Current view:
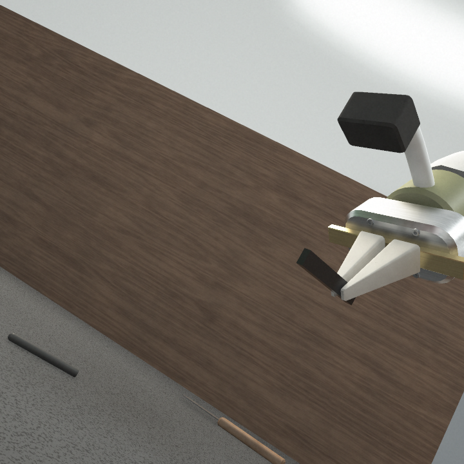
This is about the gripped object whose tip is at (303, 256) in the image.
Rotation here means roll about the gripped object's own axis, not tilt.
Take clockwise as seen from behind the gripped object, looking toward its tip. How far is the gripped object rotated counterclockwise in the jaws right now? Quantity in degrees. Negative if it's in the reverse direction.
4

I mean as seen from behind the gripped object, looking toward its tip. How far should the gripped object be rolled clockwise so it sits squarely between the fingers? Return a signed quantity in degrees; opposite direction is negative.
4
